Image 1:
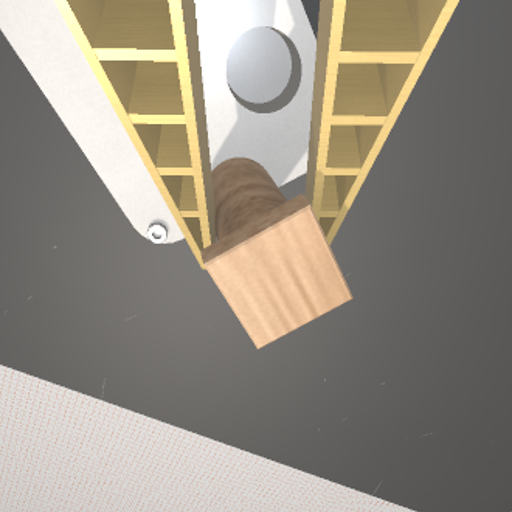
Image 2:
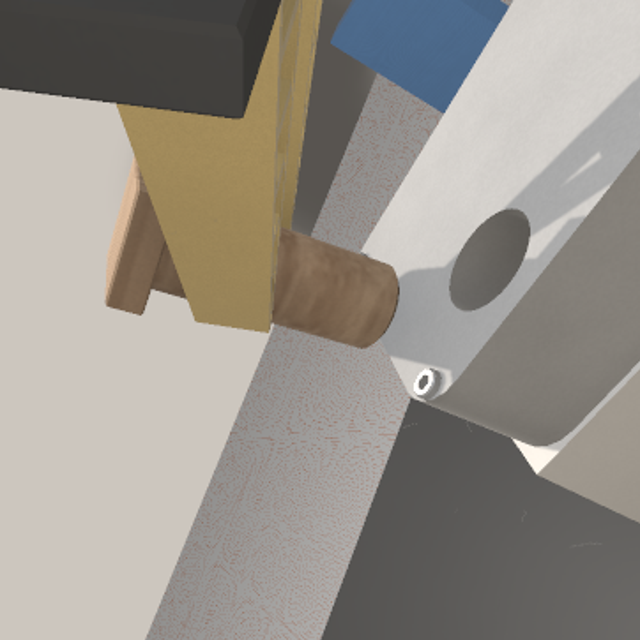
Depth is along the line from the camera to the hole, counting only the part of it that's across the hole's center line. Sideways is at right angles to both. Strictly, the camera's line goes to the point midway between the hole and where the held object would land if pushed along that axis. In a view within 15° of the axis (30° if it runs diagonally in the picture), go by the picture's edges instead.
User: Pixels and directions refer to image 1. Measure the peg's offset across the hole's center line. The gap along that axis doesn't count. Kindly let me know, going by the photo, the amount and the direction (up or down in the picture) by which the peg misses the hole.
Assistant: Down, 31 mm

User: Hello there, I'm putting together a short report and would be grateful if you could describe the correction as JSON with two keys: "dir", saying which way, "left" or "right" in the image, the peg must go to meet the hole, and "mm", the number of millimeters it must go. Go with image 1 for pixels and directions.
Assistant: {"dir": "right", "mm": 8}

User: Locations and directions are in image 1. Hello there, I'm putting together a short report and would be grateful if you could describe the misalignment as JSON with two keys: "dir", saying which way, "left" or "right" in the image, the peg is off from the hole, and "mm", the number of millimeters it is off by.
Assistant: {"dir": "left", "mm": 8}

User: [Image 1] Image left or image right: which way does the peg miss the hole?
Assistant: Image left

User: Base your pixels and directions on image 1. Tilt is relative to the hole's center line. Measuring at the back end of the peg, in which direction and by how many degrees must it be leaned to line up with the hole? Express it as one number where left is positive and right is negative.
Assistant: +6°

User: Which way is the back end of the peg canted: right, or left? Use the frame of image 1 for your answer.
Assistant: It's canted right.

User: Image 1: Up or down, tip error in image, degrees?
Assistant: Up 3°

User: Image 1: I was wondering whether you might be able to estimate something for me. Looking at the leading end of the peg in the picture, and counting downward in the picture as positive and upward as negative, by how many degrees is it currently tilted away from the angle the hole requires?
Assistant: -3°
